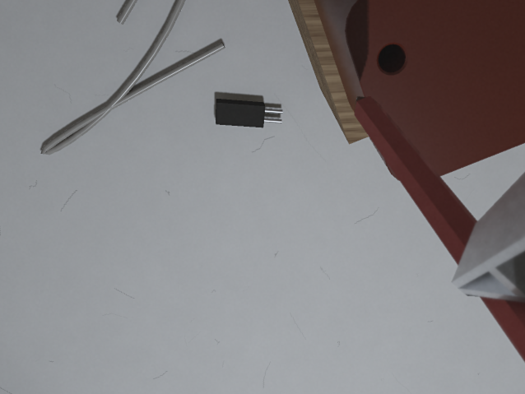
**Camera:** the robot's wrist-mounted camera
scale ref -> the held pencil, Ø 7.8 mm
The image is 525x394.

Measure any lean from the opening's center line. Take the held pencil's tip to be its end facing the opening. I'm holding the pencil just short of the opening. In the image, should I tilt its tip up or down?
Up
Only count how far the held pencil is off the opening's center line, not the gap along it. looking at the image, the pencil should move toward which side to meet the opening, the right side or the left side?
the right side
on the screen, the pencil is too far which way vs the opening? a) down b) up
a
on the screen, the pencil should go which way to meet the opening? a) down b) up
b
